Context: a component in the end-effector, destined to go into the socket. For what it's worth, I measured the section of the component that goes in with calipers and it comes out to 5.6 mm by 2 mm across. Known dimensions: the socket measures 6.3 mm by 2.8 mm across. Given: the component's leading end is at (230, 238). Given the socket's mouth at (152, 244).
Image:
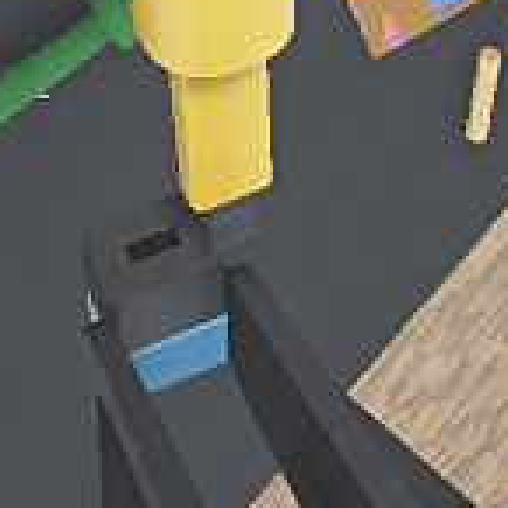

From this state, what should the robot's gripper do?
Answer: Move the component 9 mm to the left and 3 mm away from the viewer. Then slide it straight in.
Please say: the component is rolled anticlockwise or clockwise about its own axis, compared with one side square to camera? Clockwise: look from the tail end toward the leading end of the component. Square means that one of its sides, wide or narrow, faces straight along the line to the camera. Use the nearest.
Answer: Anticlockwise
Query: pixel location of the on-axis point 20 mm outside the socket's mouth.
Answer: (144, 141)
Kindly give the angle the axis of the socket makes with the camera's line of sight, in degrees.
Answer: 34
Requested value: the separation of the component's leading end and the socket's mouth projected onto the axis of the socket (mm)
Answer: 5
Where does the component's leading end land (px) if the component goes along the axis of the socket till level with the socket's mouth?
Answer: (230, 261)
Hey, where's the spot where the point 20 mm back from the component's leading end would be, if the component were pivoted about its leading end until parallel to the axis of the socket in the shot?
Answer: (228, 131)
